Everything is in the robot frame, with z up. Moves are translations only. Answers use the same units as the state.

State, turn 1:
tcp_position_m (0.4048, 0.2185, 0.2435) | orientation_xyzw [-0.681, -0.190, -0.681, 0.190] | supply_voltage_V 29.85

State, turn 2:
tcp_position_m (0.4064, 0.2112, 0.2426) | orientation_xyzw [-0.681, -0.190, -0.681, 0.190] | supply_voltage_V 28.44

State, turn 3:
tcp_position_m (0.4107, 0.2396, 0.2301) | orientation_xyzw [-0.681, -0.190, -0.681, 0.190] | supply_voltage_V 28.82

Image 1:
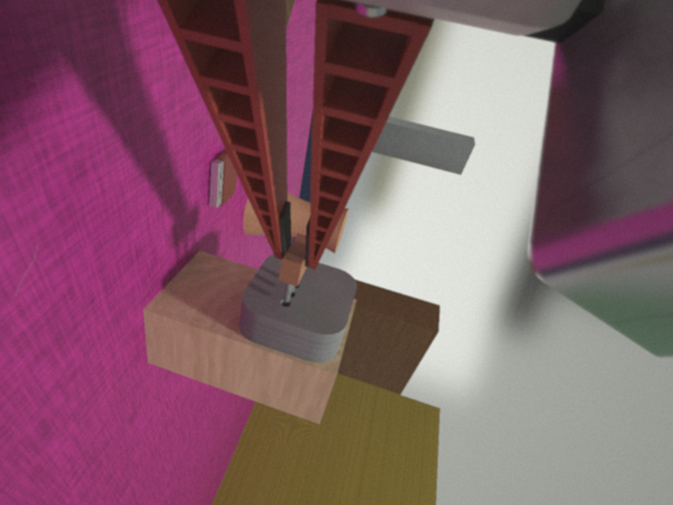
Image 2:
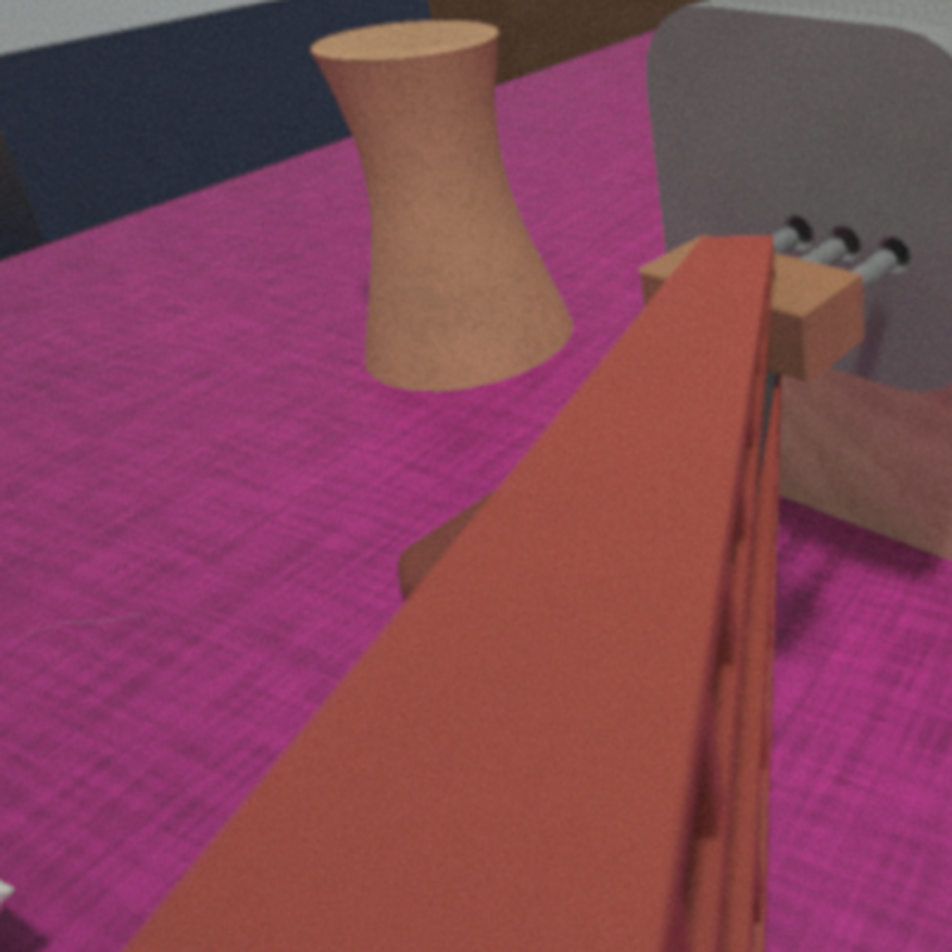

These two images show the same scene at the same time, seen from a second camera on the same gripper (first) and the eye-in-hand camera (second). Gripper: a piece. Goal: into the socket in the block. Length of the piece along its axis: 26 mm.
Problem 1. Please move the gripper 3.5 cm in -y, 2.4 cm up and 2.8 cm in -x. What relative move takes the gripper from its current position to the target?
(-0.0280, -0.0350, 0.0240)
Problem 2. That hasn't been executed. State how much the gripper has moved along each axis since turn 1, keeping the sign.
(0.0059, 0.0211, -0.0134)
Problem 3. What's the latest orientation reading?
[-0.681, -0.190, -0.681, 0.190]
